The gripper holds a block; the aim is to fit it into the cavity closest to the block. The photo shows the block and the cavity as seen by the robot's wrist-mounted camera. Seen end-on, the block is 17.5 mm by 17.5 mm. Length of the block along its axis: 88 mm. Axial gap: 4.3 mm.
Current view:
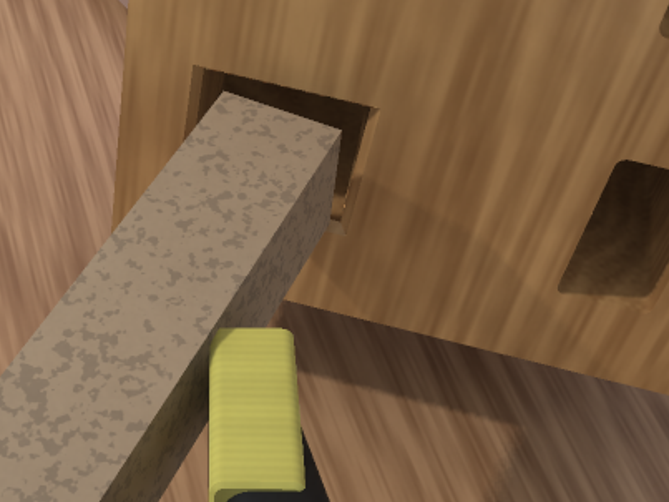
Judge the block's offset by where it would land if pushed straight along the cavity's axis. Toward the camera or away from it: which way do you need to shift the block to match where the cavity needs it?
Away
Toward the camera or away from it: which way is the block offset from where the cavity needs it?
Toward
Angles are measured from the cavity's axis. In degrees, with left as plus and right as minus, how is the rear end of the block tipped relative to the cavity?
+14°
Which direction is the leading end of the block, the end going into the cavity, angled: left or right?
right
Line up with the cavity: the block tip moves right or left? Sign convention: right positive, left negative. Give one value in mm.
-1
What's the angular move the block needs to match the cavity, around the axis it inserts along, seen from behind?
5 degrees clockwise
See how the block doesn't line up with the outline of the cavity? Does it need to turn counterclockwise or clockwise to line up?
clockwise
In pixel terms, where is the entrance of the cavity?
(272,154)
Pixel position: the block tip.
(277,158)
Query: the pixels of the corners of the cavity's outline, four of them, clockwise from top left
(201,74), (369,113), (338,228), (185,191)
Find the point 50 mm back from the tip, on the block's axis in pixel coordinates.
(100,414)
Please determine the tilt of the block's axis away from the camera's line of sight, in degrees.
46°
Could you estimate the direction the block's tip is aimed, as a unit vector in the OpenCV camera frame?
[0.45, -0.61, 0.65]
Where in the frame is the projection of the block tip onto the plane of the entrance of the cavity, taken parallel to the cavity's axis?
(283,137)
